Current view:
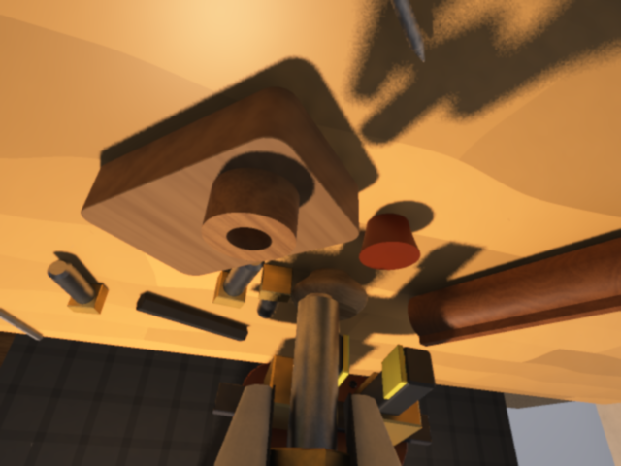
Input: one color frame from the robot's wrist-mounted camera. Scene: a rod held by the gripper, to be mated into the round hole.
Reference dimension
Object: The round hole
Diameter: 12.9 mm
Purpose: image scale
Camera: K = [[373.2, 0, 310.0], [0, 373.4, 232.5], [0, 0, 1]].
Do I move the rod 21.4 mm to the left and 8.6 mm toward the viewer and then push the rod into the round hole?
Not yet. Tilt the rod's rear end 2.7 deg away from the viewer, pivoting on its leading end. Then make that move, and push it straight in.
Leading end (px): (319, 298)
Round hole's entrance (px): (249, 239)
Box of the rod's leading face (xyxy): [305, 292, 332, 304]
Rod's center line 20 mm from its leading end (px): (315, 370)
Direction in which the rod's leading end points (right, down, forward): [0.06, -0.82, 0.56]
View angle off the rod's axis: 65.6 deg
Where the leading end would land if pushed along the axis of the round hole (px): (320, 260)
